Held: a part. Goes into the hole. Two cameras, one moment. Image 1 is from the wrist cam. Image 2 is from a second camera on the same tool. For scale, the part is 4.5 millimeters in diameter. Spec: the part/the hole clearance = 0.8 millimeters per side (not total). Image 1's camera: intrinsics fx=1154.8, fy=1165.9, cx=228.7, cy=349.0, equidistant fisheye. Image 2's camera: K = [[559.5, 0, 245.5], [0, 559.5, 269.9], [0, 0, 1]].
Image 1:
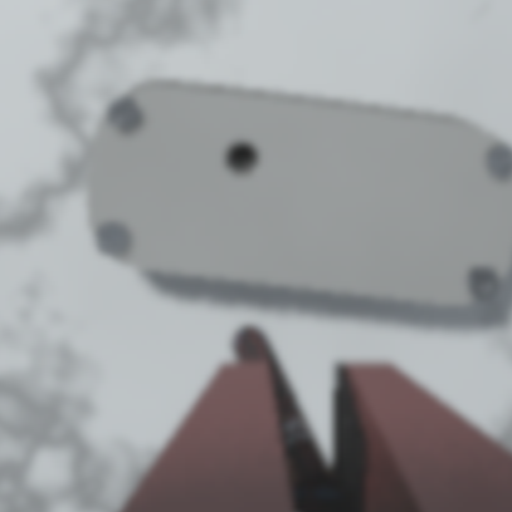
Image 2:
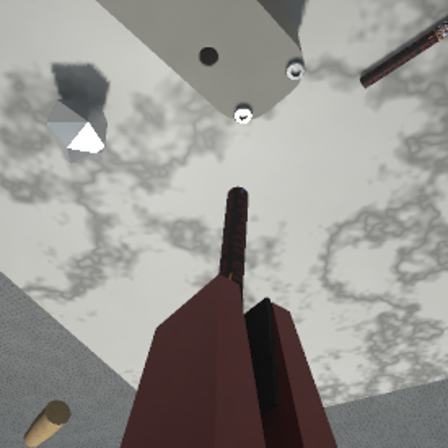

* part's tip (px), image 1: (249, 342)
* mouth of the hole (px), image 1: (242, 159)
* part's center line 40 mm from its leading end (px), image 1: (309, 483)
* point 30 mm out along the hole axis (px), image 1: (244, 184)
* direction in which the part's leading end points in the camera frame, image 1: [-0.11, -0.31, 0.94]
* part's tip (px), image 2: (238, 194)
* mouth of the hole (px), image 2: (208, 56)
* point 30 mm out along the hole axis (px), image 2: (207, 107)
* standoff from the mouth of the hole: 78.4 mm
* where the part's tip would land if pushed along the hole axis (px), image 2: (231, 28)
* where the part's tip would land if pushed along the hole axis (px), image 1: (242, 221)
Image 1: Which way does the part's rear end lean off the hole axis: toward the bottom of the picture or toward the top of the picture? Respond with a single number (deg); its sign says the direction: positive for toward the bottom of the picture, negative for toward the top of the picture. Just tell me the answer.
1
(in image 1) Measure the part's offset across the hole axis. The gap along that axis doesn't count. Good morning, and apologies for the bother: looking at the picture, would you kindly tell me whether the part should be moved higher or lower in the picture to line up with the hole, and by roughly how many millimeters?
Higher, by 11.5 mm
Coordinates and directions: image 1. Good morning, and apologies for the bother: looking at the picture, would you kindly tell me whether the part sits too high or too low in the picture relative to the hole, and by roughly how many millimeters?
Too low, by 11.5 mm
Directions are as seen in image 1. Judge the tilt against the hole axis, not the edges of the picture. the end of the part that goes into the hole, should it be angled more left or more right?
right
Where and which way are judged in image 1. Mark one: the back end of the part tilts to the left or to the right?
right
